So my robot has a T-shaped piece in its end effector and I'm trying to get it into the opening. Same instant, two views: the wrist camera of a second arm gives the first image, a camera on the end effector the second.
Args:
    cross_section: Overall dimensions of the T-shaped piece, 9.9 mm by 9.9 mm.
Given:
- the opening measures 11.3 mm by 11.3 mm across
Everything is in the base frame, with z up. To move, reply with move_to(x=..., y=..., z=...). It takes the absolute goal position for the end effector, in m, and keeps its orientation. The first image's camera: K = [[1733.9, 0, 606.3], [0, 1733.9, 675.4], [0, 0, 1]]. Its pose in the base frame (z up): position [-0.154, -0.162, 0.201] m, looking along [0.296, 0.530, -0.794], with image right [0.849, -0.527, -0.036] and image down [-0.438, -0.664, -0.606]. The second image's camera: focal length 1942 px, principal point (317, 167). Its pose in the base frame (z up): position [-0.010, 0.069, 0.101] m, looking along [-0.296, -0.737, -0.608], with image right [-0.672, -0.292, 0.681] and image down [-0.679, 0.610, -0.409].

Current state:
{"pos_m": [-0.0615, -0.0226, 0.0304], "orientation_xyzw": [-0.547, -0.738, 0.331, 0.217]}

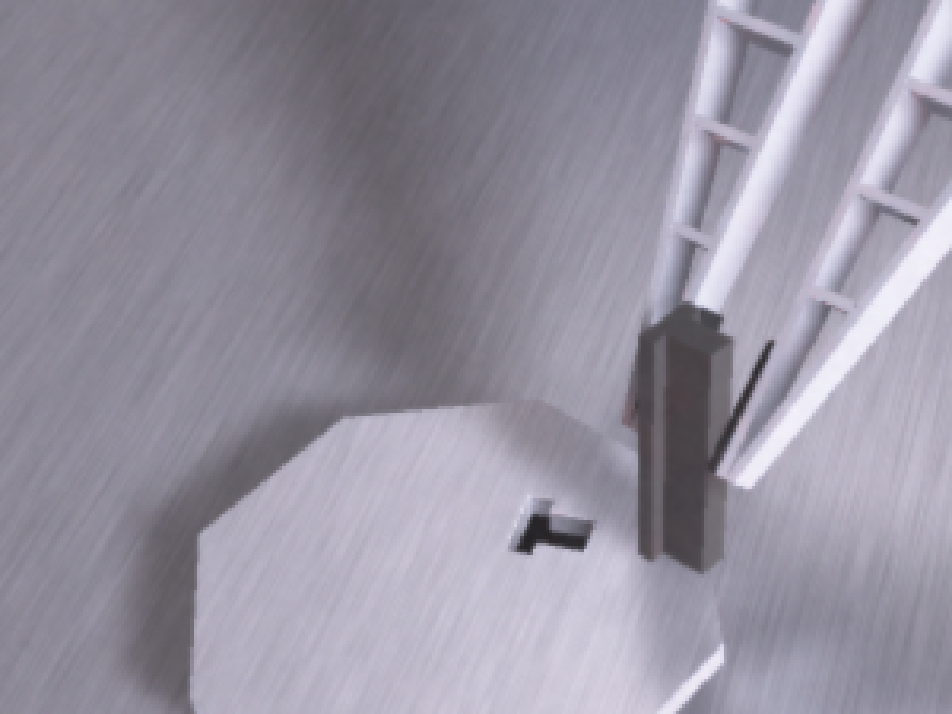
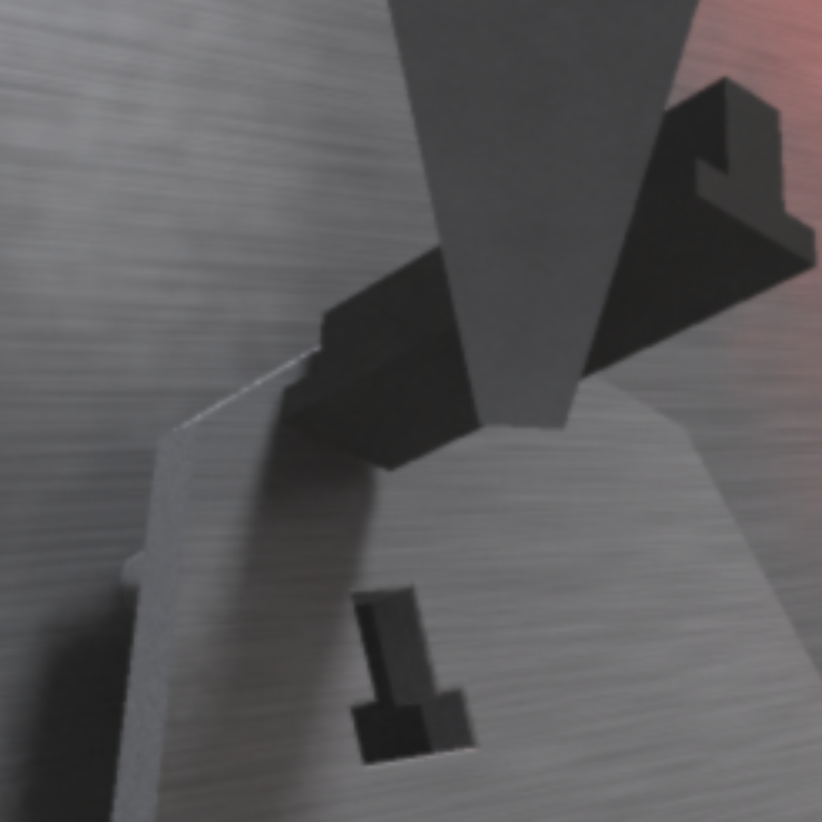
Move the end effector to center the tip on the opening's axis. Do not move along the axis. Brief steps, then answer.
Now at [-0.0615, -0.0226, 0.0304]
Move by [-0.0133, 0.0151, 0.0000]
x: -0.0615 - 0.0133 = -0.0748
y: -0.0226 + 0.0151 = -0.0075
z: 0.0304 + 0.0000 = 0.0304
=> move_to(x=-0.0748, y=-0.0075, z=0.0304)
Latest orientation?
[-0.547, -0.738, 0.331, 0.217]
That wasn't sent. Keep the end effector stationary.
move_to(x=-0.0615, y=-0.0226, z=0.0304)
